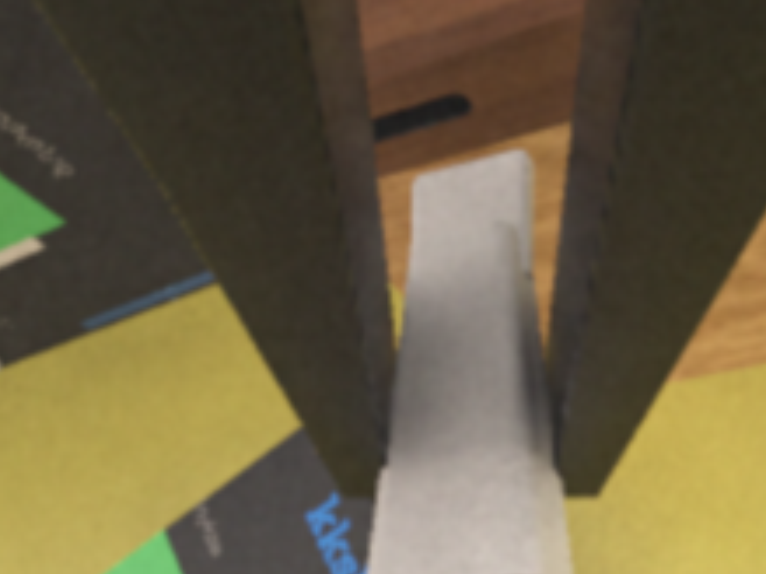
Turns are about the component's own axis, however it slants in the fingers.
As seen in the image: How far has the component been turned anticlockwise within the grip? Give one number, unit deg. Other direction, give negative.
23
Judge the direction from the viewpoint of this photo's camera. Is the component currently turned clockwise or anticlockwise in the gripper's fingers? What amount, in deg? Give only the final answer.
23° anticlockwise
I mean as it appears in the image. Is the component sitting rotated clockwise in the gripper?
No
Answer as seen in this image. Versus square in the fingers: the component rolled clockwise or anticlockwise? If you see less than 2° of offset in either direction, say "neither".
Anticlockwise
